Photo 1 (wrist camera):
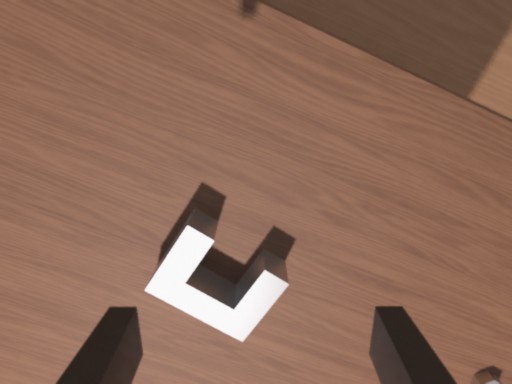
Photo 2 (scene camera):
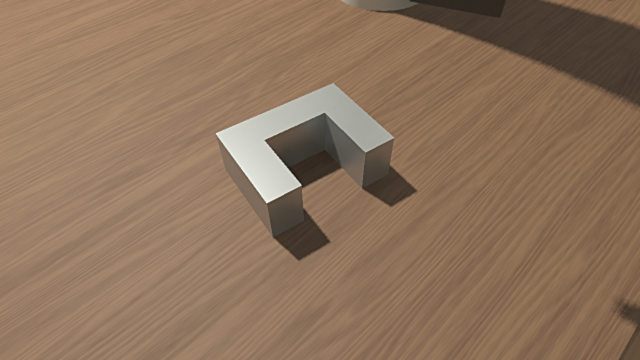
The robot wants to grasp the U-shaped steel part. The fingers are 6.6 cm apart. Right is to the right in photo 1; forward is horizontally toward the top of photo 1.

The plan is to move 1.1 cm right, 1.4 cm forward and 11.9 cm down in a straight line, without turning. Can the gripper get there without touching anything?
Yes.
